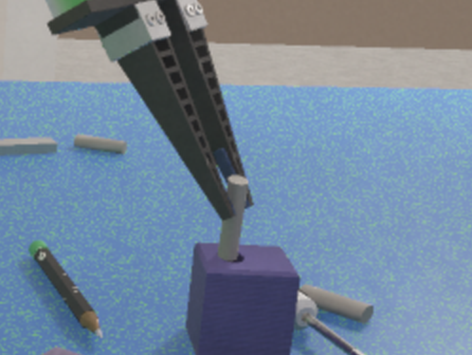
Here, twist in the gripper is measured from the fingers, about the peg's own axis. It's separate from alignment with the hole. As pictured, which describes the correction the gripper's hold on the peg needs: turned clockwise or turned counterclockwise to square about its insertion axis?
It needs to be turned clockwise.

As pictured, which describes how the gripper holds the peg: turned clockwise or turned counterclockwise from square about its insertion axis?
It's held turned counterclockwise from square.

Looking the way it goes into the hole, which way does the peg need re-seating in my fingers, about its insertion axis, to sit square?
Clockwise

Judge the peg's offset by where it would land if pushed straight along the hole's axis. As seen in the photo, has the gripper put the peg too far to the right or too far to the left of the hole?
It has put it too far to the left.

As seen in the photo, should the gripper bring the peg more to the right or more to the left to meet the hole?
It should bring it more to the right.

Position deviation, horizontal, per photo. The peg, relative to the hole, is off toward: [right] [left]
Left
